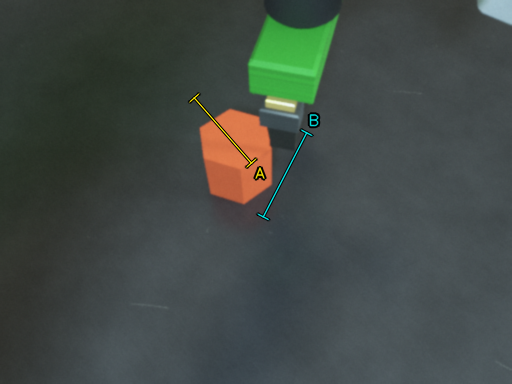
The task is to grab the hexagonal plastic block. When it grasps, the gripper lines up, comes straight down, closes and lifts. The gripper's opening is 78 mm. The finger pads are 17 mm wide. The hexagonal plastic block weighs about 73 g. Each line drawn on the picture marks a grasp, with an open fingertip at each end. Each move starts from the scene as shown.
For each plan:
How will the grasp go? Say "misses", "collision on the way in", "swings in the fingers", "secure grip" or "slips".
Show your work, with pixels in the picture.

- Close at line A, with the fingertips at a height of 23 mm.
Open fingertips: (194, 97) and (251, 163)
Way in: a finger hits the hexagonal plastic block at (260, 140).
Answer: collision on the way in

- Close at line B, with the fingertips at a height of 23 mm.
Open fingertips: (263, 216) and (306, 132)
Way in: clear.
Between the pads: nothing. They close 3 mm to the side of it.
Answer: misses
